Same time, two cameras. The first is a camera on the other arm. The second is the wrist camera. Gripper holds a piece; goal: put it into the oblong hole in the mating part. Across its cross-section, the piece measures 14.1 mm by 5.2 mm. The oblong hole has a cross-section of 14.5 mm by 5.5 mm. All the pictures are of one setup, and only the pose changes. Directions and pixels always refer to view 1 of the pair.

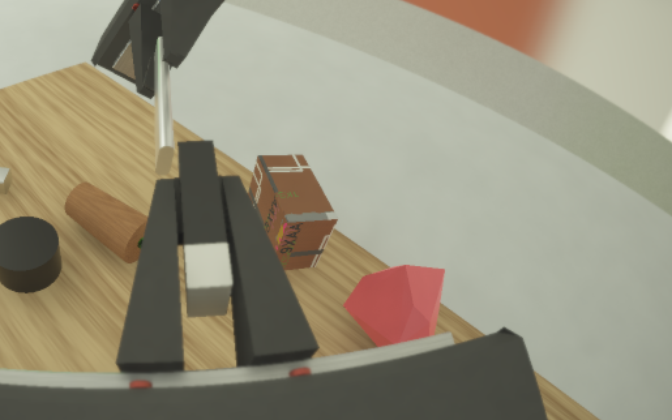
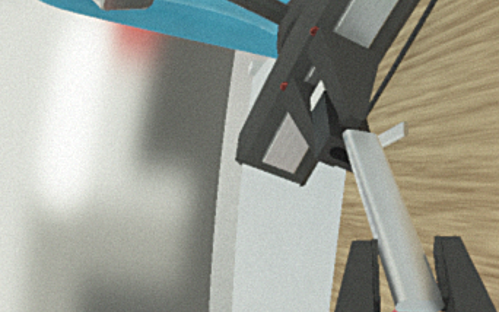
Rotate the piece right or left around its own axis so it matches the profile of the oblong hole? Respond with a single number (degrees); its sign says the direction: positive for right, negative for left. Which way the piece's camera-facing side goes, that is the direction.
-11.7
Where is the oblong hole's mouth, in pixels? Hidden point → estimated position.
(195, 161)
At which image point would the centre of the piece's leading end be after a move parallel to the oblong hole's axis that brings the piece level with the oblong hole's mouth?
(164, 163)

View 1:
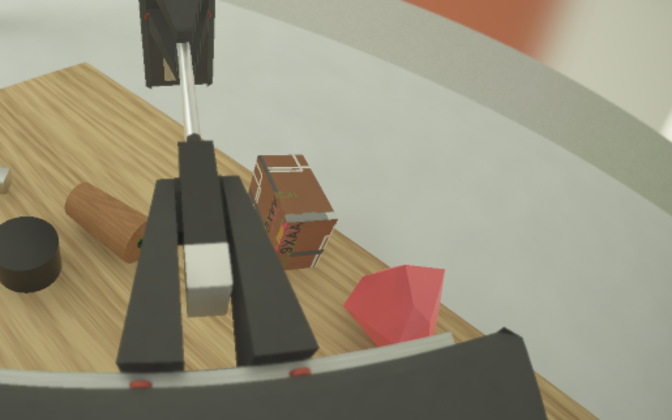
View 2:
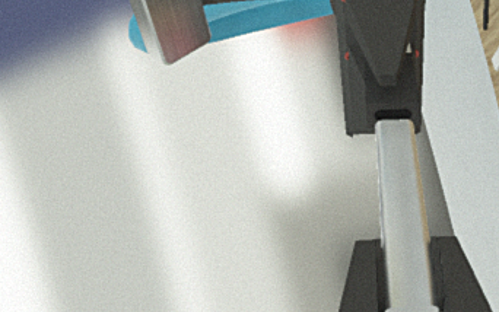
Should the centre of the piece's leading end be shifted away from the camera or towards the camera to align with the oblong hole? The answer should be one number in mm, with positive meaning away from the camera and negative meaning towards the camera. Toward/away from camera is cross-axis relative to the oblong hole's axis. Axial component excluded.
0.0
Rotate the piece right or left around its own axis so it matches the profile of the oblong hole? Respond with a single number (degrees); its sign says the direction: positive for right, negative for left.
0.0
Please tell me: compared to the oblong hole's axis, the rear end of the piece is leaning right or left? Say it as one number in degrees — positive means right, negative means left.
0.0
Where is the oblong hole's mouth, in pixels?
(195, 161)
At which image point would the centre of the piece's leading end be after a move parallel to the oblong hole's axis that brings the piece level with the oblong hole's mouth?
(195, 161)
